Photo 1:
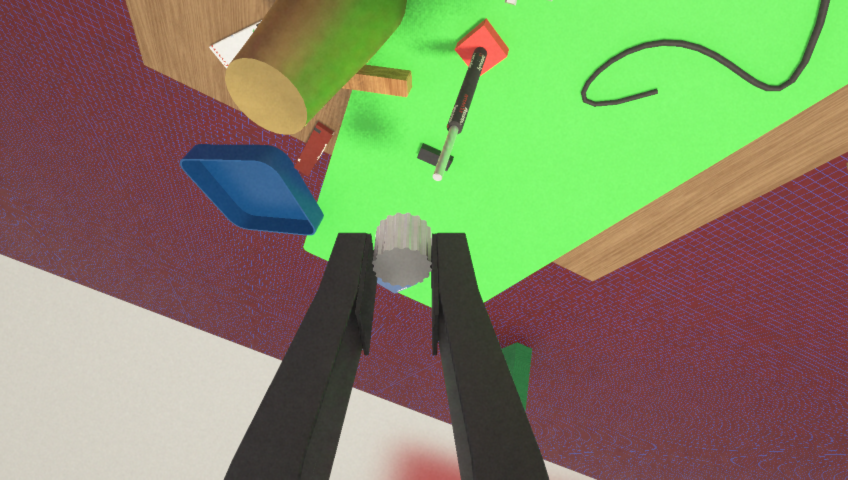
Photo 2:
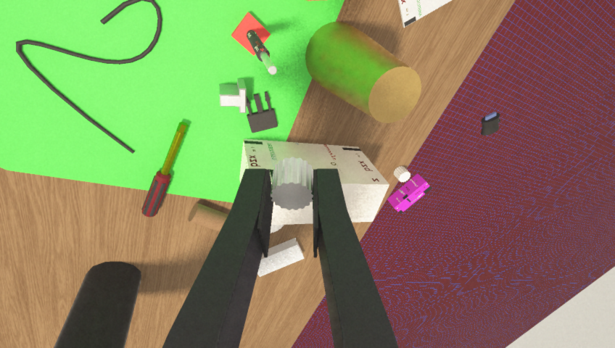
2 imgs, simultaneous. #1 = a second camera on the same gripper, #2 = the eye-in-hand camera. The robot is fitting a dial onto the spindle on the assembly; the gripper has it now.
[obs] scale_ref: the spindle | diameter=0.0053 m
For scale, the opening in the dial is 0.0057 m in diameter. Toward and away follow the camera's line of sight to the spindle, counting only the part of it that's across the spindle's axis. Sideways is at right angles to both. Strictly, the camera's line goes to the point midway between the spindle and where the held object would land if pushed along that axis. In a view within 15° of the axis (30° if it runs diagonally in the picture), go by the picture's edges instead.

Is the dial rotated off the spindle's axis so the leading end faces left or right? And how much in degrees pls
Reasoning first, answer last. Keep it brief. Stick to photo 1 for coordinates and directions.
Leading end at [404, 233]
10 mm back along its center line: [402, 253]
If it were straight, that would be at [395, 255]
The difference has a component of 6.1 px right
At about 2.86 px/mm, that's 6.1 / 2.86 = 2.1 mm
Its tail end leans asin(2.1 / 10) = 12° that way, so its leading end points left
=> 12° left
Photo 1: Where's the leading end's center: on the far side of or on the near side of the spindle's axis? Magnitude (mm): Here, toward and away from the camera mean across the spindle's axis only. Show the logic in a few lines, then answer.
Photo 1: leading end at [404, 233], spindle at [437, 177]
Photo 2: leading end at [293, 171], spindle at [272, 70]
Let g be the gap along the axis, d the offset away from photo 1's camera, and s the offset to the right in photo 1
s ≈ -5.4 mm
In photo 1 it looks 22.8 mm out along the axis: 0.73 g + 0.69 d + 0.01 s = 22.8
In photo 2 it looks 45.9 mm out along the axis: 0.29 g - 0.72 d - 0.63 s = 45.9
Solving: g = 63.1 mm, d = -33.6 mm
=> 33.6 mm to the near side
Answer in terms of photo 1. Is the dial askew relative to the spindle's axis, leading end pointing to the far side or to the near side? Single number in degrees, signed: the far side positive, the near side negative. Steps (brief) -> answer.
Leading end at [404, 233]
10 mm back along its center line: [402, 253]
If it were straight, that would be at [395, 255]
The difference has a component of 3.2 px to the near side
At about 1.46 px/mm, that's 3.2 / 1.46 = 2.2 mm
Its tail end leans asin(2.2 / 10) = 13° that way, so its leading end points to the far side
=> 13
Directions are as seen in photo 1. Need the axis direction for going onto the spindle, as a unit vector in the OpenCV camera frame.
[0.26, -0.79, 0.56]
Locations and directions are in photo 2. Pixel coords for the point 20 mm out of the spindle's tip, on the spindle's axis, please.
[278, 79]
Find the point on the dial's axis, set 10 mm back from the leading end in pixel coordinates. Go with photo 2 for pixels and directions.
[292, 186]
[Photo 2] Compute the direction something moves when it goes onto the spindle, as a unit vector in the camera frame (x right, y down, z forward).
[-0.26, -0.56, 0.78]
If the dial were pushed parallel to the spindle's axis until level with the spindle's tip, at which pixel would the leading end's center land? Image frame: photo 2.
[273, 120]
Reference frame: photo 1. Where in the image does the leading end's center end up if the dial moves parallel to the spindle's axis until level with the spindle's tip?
[443, 126]
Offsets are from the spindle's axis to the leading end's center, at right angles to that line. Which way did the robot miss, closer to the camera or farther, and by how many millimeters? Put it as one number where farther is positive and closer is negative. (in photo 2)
+30.7 mm
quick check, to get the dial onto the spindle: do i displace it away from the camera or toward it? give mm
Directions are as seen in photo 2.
toward the camera, 30.7 mm
